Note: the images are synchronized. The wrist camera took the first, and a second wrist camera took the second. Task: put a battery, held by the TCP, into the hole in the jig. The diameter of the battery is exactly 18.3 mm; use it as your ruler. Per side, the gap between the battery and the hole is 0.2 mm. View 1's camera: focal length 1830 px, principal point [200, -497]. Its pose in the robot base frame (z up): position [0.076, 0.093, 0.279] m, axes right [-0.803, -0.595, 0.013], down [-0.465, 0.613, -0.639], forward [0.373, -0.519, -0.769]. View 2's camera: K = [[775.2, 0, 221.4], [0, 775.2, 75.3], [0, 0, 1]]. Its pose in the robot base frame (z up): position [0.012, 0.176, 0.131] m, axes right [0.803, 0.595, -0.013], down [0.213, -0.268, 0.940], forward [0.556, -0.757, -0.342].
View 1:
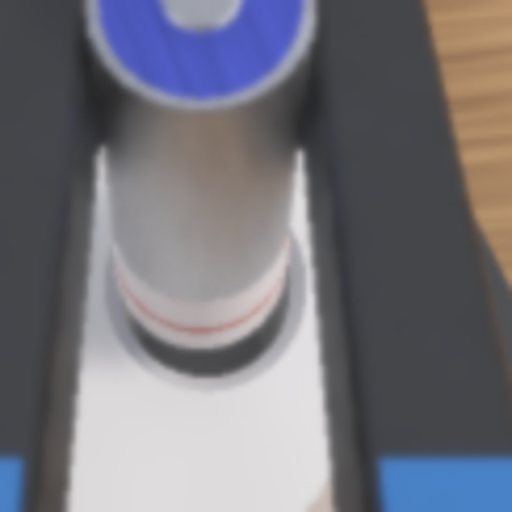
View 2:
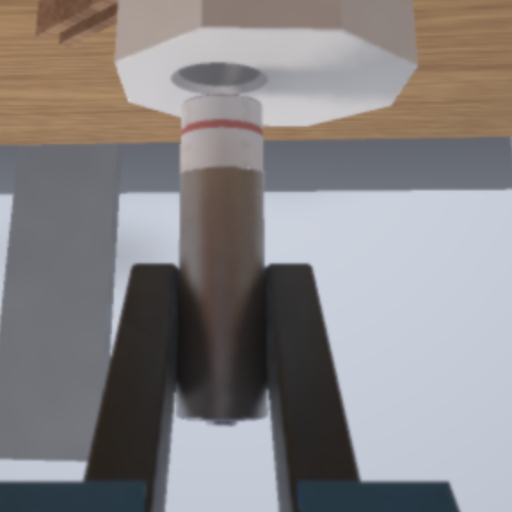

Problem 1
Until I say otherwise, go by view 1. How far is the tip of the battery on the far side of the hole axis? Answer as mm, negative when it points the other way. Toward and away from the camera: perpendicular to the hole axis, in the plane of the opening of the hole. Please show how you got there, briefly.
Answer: View 1: tip at [200, 259], hole at [205, 282]
View 2: tip at [221, 105], hole at [219, 79]
Let g be the gap along the axis, d the offset away from view 1's camera, and s the offset to the right in view 1
s ≈ -0.7 mm
In view 1 it looks 2.2 mm out along the axis: 0.29 g + 0.96 d + 0.01 s = 2.2
In view 2 it looks 5.8 mm out along the axis: 0.94 g + 0.34 d - 0.01 s = 5.8
Solving: g = 6.0 mm, d = 0.5 mm
Final answer: 0.5
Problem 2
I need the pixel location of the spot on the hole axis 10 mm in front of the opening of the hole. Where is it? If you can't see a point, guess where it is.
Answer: [207, 252]
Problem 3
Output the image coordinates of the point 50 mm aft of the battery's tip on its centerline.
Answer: [200, 73]
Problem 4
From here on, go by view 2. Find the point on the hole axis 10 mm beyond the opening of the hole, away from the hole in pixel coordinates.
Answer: [218, 121]
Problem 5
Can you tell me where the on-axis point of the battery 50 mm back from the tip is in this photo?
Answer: [221, 338]
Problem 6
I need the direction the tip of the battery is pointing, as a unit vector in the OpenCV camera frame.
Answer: [0.00, -0.94, 0.34]
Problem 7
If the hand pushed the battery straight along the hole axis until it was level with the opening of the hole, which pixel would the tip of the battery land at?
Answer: [222, 80]
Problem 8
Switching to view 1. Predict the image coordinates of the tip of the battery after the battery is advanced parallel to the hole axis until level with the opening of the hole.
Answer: [199, 276]
